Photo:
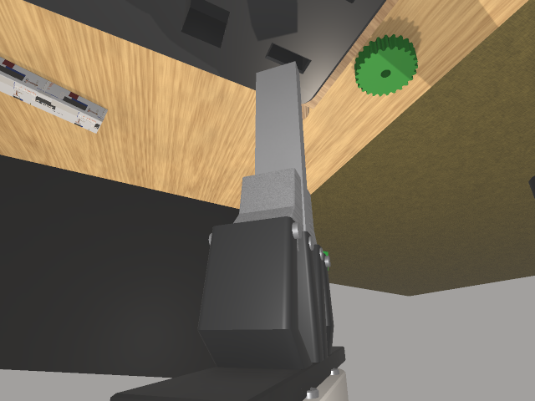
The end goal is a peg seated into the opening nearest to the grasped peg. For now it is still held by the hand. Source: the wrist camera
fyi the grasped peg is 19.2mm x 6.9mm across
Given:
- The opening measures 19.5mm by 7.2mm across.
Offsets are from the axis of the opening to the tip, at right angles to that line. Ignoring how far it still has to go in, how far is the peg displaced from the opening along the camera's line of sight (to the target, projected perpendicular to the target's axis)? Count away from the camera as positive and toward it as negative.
-2 mm

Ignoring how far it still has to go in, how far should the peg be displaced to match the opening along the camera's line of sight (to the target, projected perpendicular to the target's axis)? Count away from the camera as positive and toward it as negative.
+2 mm

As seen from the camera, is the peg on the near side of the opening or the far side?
near

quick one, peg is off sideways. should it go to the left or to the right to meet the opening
to the right

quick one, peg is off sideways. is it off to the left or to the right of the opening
to the left

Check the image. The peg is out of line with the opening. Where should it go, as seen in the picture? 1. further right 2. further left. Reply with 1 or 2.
1

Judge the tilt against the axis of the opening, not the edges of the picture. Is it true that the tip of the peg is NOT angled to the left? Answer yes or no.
no

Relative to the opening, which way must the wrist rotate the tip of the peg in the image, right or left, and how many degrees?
Right, 5 degrees

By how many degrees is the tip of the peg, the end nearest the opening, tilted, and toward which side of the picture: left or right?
5° to the left

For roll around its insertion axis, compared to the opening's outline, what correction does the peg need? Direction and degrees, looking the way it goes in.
Clockwise 43°

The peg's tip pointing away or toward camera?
toward

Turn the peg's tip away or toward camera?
away

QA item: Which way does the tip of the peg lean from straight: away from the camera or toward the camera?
The tip leans 4° toward the camera.
